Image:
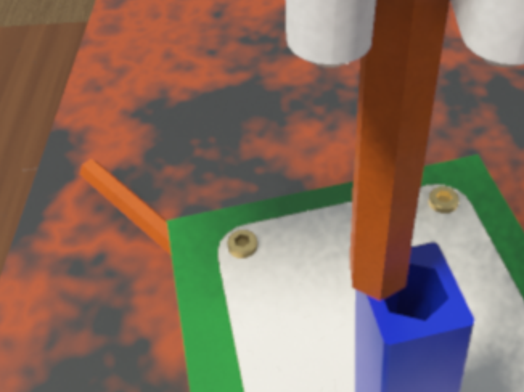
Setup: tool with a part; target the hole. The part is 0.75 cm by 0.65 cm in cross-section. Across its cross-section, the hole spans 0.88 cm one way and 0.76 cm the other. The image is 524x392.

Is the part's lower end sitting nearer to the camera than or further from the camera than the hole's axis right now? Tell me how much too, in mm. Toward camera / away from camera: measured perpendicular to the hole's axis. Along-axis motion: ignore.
Further, 1.6 mm
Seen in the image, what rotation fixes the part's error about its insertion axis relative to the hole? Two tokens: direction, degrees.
anticlockwise 12
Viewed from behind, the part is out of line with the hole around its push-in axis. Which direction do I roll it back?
Counterclockwise
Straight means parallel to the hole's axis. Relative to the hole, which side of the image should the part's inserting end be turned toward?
Right
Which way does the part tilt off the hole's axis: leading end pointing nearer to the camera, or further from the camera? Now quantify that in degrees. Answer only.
Further, 3 deg
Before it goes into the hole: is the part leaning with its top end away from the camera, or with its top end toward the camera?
toward
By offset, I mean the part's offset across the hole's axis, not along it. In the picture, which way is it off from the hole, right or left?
left
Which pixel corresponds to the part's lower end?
(376, 273)
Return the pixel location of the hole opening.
(412, 290)
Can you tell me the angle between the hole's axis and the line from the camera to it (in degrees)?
34 deg
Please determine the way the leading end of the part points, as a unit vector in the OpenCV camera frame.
[0.04, 0.71, 0.70]
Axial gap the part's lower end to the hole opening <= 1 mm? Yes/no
Yes
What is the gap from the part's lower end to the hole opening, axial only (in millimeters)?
0.4 mm
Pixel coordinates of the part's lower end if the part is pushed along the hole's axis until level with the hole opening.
(376, 275)
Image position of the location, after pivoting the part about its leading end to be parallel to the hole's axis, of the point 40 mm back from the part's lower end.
(387, 8)
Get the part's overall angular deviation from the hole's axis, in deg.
4 deg
